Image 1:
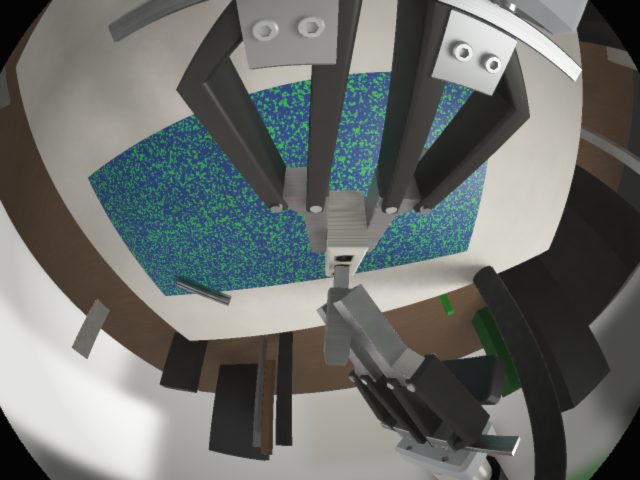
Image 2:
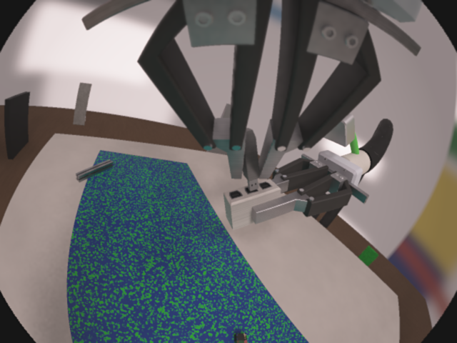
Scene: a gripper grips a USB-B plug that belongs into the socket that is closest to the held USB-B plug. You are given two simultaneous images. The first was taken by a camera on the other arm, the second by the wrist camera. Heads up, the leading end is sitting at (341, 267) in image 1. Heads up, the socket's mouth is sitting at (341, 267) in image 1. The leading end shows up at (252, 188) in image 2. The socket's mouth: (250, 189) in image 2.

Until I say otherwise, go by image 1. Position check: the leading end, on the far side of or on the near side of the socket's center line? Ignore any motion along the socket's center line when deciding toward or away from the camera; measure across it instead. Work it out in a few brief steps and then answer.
Image 1: leading end at (341, 267), socket at (341, 267)
Image 2: leading end at (252, 188), socket at (250, 189)
Let g be the gap along the axis, d the offset away from image 1's camera, and s the offset to the right in image 1
s ≈ 0.1 mm
In image 1 it looks 0.3 mm out along the axis: 0.96 g + 0.28 d = 0.3
In image 2 it looks 1.9 mm across the axis (right is positive): -0.84 d + 0.54 s = 1.9
Solving: g = 1.0 mm, d = -2.2 mm
Answer: Near side
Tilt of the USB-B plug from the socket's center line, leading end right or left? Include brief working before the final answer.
Leading end at (341, 267)
50 mm back along its center line: (335, 358)
If it were straight, that would be at (343, 360)
The difference has a component of 7.7 px left
At about 1.94 px/mm, that's 7.7 / 1.94 = 4.0 mm
Its tail end leans asin(4.0 / 50) = 5° that way, so its leading end points right
Answer: Right
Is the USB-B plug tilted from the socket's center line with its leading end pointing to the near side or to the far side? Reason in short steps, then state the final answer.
If it were straight, the USB-B plug would be seen about 74° from end-on
It's seen about 77° from end-on
Its tail end leans 77 - 74 = 3° to the far side, so its leading end points to the near side
Answer: Near side
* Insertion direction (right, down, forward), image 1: [0.00, -0.92, 0.40]
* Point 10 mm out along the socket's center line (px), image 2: (250, 180)
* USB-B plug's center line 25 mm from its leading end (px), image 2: (249, 162)
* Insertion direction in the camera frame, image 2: [0.08, 0.86, 0.50]
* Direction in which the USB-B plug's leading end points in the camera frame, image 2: [0.17, 0.87, 0.46]
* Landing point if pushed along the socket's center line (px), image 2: (252, 188)
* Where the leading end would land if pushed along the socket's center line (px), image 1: (341, 265)
